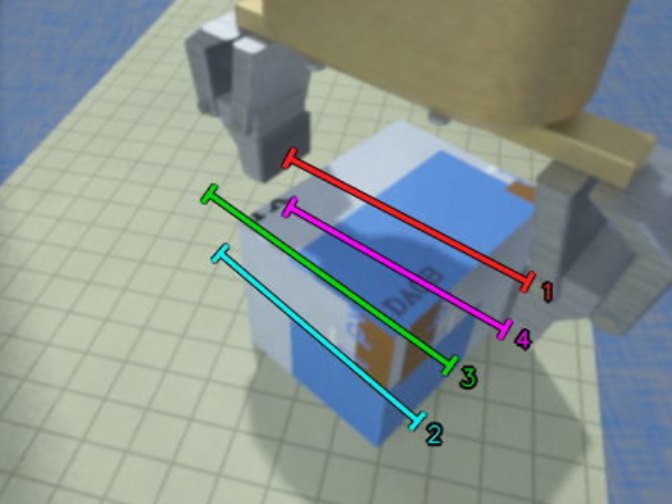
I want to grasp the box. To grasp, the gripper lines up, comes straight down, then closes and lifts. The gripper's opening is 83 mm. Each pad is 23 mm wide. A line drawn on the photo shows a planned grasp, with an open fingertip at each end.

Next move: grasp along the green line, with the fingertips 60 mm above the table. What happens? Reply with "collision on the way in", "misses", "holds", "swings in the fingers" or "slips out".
misses
